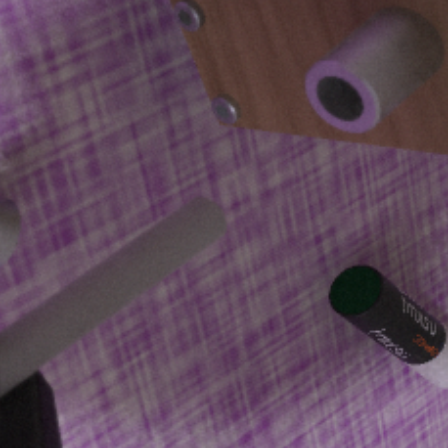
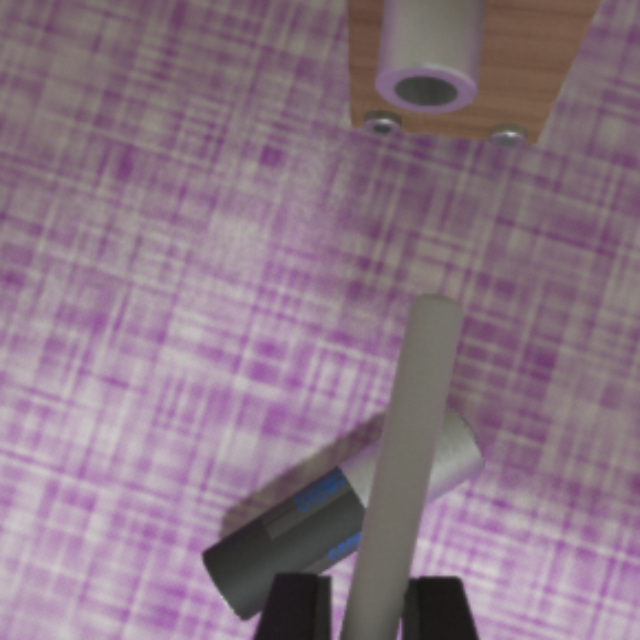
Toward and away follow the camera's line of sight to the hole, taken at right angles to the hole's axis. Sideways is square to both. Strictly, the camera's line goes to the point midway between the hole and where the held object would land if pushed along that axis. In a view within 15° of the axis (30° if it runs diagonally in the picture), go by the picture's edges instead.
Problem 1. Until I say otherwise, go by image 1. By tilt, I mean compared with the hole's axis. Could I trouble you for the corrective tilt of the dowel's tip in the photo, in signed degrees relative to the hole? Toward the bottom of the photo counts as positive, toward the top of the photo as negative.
-5°
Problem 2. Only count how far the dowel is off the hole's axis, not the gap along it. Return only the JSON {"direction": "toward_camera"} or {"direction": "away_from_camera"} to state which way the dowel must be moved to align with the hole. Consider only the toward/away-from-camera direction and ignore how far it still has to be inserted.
{"direction": "toward_camera"}
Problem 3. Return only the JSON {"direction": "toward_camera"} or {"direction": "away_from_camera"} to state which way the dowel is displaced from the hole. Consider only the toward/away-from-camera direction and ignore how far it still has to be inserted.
{"direction": "away_from_camera"}
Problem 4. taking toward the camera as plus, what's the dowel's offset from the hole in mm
-6.4 mm
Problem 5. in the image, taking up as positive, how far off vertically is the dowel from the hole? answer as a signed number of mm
-0.7 mm
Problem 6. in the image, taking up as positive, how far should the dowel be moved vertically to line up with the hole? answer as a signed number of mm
+0.7 mm
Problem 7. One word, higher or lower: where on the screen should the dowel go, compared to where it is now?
higher
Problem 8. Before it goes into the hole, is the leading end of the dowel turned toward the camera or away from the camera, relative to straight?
away
